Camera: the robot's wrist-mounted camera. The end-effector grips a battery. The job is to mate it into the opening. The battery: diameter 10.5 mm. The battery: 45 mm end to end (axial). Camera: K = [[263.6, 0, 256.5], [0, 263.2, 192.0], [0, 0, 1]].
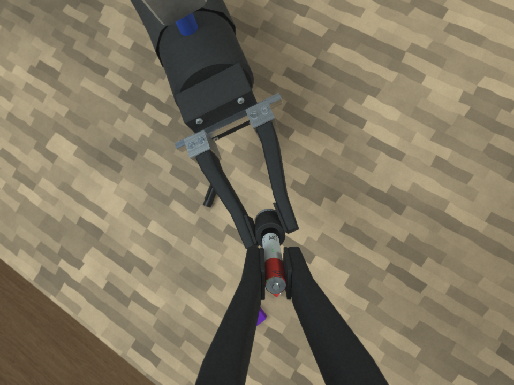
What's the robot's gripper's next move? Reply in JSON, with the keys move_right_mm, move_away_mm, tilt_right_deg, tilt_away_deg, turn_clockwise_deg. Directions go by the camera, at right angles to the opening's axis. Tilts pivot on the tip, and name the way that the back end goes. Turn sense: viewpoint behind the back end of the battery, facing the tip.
{"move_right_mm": 0.2, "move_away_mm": 0.4, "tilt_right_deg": 0, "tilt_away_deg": 0, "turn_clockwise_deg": 0}

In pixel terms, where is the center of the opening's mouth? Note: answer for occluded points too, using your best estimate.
[270, 236]

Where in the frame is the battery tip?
[270, 239]

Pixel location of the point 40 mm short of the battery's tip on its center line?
[275, 280]

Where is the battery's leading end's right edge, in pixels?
[278, 239]

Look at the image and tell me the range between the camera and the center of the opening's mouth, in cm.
17.4 cm

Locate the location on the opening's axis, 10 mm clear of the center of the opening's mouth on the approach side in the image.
[271, 244]

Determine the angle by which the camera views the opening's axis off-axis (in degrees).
28°

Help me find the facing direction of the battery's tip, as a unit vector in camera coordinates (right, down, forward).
[-0.01, -0.32, 0.95]

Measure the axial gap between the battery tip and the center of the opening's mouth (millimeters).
5.1 mm

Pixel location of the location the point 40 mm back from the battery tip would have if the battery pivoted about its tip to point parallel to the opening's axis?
[275, 280]

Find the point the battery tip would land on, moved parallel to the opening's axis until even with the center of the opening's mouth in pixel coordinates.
[270, 236]
